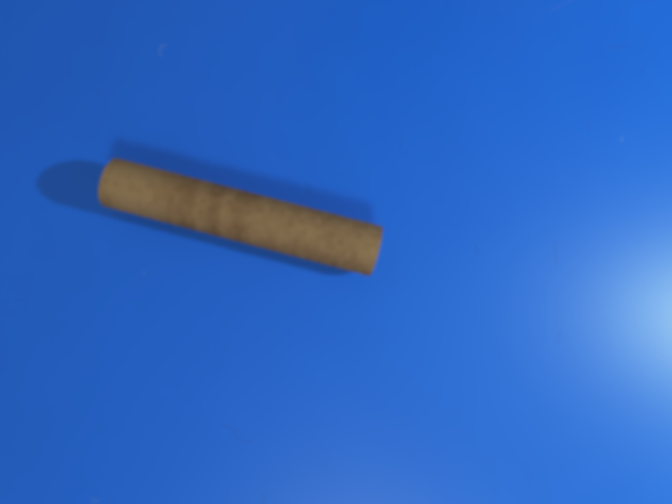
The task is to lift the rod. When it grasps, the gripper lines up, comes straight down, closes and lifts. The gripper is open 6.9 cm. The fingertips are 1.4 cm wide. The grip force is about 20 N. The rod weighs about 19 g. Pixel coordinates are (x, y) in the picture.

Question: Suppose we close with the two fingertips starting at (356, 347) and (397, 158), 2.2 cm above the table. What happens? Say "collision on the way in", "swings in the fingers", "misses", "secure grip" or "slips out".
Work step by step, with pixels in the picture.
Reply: Way in: clear.
Between the pads: nothing. They close 0.2 cm short of it.
Answer: misses
